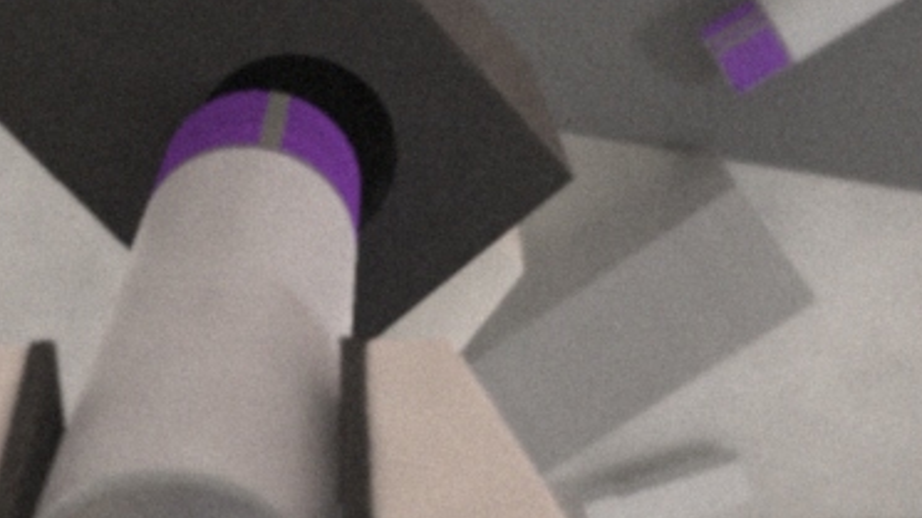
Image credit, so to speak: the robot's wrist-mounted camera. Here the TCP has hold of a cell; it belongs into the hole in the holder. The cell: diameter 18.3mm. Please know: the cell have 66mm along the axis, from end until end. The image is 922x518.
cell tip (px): (261, 184)
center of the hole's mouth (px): (294, 155)
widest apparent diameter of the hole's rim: 207 px
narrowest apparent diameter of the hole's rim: 196 px
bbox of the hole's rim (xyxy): [191, 53, 397, 251]
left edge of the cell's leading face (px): (163, 170)
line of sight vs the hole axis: 18 deg
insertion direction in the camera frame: [0.00, -0.42, 0.91]
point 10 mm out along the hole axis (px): (290, 191)
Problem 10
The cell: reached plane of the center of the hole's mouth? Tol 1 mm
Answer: yes
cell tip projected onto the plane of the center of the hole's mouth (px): (261, 180)
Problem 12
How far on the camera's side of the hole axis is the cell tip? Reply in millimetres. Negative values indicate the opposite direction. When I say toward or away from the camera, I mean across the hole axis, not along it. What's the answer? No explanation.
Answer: -2.9
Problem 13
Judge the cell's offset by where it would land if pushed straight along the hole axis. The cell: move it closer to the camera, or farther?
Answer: Closer
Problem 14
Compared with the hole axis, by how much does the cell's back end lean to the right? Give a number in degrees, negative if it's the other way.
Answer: -1
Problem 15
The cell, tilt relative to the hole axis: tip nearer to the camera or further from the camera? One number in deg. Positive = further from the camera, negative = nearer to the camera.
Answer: -3
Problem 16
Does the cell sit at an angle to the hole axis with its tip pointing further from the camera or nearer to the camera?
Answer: nearer
